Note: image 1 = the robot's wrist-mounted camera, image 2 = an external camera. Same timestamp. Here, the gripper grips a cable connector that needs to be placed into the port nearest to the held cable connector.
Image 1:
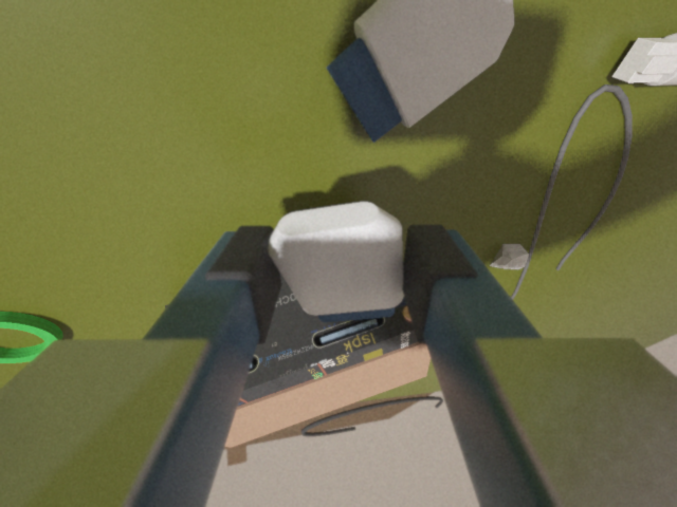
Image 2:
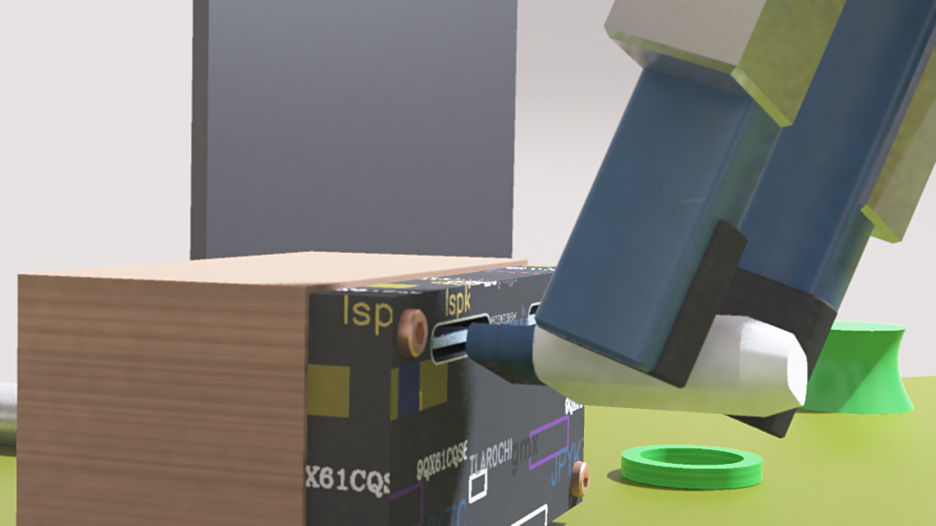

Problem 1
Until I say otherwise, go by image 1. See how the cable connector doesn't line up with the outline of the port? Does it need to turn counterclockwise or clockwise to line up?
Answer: counterclockwise
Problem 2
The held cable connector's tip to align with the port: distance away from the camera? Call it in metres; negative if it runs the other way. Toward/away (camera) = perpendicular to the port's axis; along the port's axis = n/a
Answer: -0.0020
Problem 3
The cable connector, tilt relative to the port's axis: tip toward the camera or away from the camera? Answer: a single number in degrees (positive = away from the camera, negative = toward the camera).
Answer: 0
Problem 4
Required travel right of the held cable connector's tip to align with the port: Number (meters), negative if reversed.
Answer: -0.0044
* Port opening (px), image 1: (348, 329)
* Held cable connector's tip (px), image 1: (356, 312)
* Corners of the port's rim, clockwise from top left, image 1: (311, 334), (380, 310), (386, 324), (315, 349)
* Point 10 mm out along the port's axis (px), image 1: (344, 317)
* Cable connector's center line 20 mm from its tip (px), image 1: (346, 282)
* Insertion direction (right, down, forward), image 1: [0.17, 0.62, 0.76]
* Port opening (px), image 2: (462, 338)
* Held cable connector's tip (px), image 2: (491, 354)
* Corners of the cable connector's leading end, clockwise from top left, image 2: (467, 319), (517, 353), (513, 386), (463, 356)
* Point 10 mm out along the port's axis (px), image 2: (522, 341)
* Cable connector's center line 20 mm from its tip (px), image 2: (617, 361)
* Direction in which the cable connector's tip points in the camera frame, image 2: [-0.95, -0.03, 0.32]
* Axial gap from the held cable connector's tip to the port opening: 0.0066 m
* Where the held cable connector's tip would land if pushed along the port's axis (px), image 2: (452, 352)
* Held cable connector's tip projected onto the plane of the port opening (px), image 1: (358, 321)
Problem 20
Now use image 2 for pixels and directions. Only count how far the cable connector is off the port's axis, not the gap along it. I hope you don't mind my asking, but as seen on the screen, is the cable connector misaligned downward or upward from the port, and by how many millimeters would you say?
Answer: Downward, 2.3 mm
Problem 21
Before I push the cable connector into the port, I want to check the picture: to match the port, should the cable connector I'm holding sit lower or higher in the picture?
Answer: higher
